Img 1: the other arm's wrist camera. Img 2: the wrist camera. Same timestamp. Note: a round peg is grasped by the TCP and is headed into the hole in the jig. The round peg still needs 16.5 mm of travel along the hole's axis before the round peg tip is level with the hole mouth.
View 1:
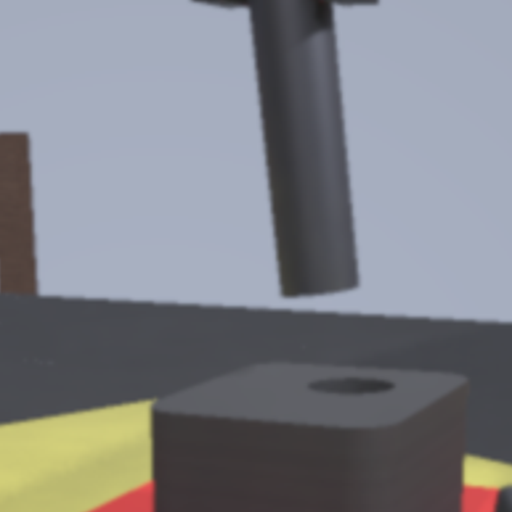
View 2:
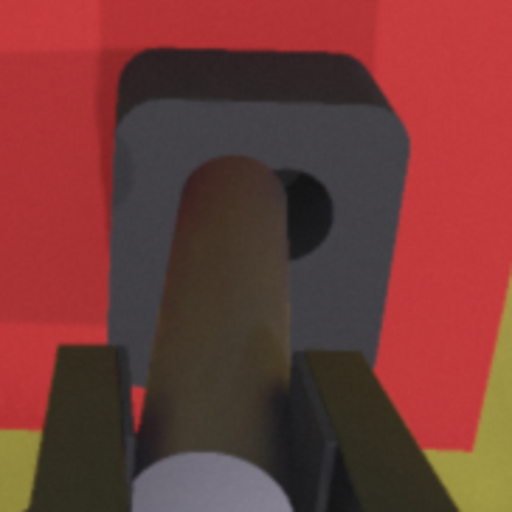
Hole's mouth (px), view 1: (351, 385)
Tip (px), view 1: (320, 291)
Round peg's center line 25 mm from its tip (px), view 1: (306, 159)
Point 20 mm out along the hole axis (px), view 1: (352, 278)
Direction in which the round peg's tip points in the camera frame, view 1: [0.14, 0.96, 0.26]
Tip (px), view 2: (232, 204)
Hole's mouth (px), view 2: (282, 216)
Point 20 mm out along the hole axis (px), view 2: (298, 271)
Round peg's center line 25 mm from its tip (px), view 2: (226, 286)
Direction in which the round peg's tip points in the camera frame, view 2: [0.17, -0.47, 0.87]
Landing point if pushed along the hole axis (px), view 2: (224, 164)
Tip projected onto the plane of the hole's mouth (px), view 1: (319, 374)
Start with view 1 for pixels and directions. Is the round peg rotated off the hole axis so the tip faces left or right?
Right
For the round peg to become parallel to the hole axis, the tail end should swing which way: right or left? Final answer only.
Right
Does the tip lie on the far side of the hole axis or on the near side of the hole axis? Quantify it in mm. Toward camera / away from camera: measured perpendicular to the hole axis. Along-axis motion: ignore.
11.6 mm to the far side
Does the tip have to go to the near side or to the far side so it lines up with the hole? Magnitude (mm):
11.6 mm to the near side
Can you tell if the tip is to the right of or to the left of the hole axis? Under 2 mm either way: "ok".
Left
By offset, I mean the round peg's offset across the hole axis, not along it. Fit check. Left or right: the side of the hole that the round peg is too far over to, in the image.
Left
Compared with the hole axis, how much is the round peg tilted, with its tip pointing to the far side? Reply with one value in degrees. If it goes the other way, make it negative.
-1
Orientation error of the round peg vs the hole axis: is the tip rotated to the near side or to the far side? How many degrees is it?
1 deg to the near side
